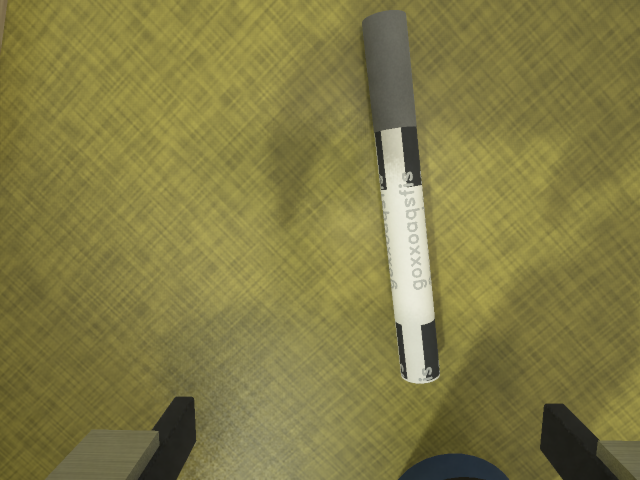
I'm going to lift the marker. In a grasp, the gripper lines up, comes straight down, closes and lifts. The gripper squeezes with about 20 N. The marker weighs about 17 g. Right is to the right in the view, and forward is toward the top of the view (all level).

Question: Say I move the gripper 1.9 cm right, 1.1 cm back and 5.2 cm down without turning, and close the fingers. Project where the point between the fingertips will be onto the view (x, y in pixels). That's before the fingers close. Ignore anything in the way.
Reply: [401, 373]

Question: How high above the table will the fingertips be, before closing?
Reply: 0.9 cm

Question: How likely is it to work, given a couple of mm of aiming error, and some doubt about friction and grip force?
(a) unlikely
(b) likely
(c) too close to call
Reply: c
